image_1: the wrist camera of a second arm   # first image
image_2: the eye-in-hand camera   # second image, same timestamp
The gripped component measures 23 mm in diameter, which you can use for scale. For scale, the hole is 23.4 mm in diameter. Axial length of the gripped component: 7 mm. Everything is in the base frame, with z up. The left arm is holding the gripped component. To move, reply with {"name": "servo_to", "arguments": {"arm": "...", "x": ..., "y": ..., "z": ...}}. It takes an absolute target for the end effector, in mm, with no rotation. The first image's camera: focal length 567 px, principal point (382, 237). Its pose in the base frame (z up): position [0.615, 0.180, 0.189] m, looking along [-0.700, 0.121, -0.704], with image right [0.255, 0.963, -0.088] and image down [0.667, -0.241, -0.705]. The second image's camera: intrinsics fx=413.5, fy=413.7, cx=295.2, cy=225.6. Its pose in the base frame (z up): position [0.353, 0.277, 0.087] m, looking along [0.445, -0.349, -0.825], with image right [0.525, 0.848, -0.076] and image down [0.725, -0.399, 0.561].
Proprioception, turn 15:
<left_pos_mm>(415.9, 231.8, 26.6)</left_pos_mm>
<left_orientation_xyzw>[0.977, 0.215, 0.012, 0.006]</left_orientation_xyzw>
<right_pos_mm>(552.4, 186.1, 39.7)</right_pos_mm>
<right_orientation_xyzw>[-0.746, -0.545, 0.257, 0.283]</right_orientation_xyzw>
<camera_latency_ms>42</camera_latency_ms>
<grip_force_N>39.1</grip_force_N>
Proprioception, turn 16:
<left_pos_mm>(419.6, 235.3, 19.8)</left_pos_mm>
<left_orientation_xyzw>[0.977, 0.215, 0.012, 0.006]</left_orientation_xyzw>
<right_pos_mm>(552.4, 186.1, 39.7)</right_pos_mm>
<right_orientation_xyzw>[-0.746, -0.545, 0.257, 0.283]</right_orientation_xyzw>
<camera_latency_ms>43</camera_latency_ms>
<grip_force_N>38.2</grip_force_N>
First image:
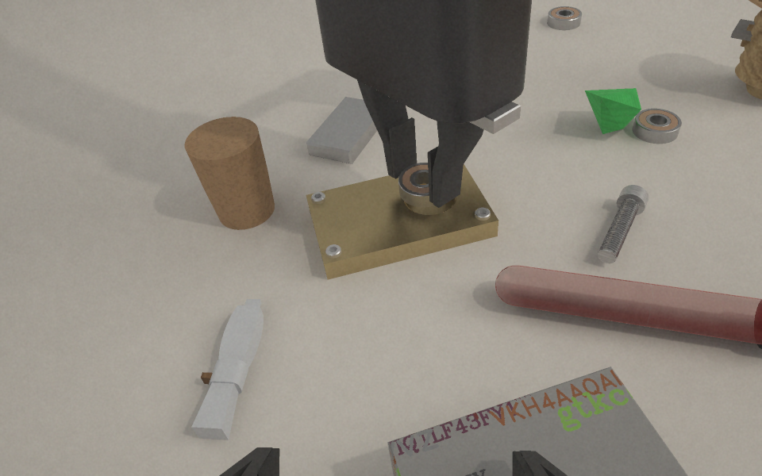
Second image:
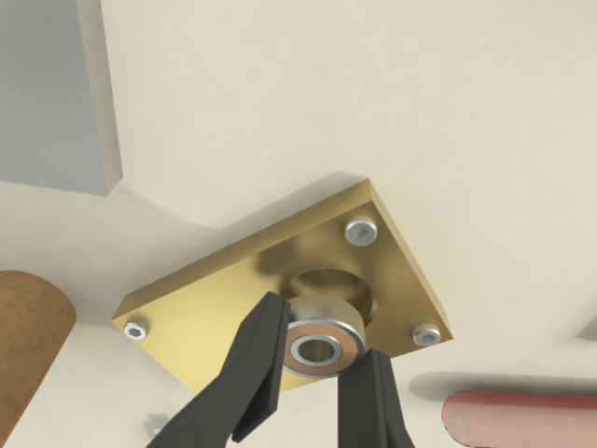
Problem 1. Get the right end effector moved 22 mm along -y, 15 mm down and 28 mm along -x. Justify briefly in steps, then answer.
Now at (552.4, 186.1, 39.7)
Move by (-28.0, -22.0, -15.0)
x: 552.4 - 28.0 = 524.4
y: 186.1 - 22.0 = 164.1
z: 39.7 - 15.0 = 24.7
=> {"name": "servo_to", "arguments": {"arm": "right", "x": 524.4, "y": 164.1, "z": 24.7}}
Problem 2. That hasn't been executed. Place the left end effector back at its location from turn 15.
{"name": "servo_to", "arguments": {"arm": "left", "x": 415.9, "y": 231.8, "z": 26.6}}
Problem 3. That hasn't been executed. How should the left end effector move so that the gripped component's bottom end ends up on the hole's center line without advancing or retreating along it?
{"name": "servo_to", "arguments": {"arm": "left", "x": 419.2, "y": 238.3, "z": 19.8}}
